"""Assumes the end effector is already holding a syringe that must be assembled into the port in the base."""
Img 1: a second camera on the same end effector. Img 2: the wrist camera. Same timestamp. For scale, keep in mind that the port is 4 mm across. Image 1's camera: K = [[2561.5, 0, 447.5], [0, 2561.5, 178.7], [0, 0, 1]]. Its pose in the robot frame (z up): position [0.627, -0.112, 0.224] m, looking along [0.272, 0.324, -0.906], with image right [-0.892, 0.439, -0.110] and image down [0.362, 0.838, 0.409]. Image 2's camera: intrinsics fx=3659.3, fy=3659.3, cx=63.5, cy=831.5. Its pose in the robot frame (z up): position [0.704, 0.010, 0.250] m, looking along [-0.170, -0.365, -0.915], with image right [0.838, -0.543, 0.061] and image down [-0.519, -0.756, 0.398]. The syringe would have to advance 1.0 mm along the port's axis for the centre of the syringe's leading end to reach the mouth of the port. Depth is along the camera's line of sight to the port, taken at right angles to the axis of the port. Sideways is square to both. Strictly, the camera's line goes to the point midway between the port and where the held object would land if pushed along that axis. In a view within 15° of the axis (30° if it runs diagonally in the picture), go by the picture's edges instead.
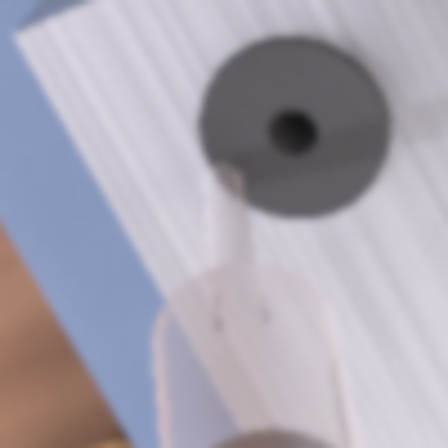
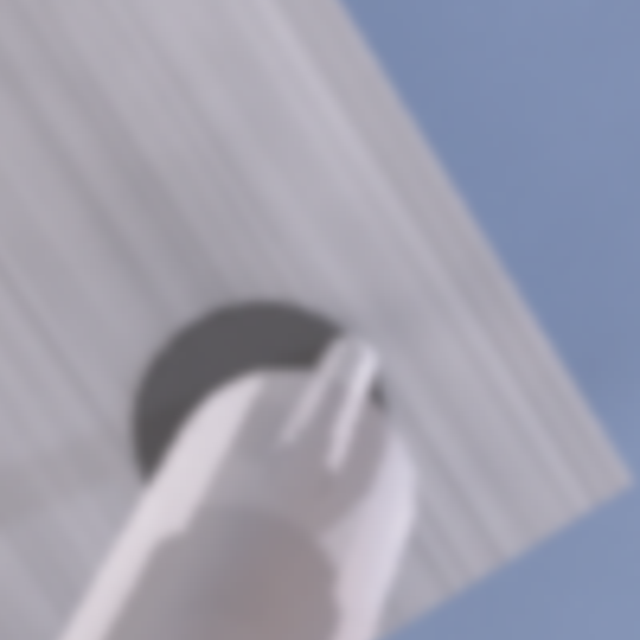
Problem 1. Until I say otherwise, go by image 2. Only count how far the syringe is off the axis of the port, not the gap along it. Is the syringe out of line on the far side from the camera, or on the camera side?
On the camera side, 2 mm.
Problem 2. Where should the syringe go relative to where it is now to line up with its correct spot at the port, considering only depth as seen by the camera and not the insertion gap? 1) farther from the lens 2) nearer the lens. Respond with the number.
1
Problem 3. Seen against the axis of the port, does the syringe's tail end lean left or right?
Left
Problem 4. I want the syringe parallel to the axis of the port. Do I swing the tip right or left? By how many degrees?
Left, 13°
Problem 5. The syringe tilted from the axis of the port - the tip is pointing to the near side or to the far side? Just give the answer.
Far side
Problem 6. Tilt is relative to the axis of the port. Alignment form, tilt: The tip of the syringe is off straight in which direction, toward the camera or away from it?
The tip is off straight by 6° away from the camera.
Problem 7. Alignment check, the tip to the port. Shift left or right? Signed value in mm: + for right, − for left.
-6
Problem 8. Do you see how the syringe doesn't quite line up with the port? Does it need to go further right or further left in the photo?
It needs to go further left.
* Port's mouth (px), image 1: (293, 132)
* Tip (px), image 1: (222, 180)
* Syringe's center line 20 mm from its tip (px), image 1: (240, 306)
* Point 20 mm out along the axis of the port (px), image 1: (245, 245)
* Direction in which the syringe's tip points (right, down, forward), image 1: [-0.14, -0.44, 0.89]
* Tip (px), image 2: (350, 361)
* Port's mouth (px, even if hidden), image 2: (261, 432)
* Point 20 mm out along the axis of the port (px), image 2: (302, 544)
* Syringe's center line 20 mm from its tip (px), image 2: (304, 462)
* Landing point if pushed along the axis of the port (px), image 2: (348, 356)
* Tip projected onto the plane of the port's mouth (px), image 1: (224, 175)
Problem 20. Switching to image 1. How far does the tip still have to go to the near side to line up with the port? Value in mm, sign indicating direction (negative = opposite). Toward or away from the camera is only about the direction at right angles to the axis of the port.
6
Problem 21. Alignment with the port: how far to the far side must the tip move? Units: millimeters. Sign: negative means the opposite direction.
-6
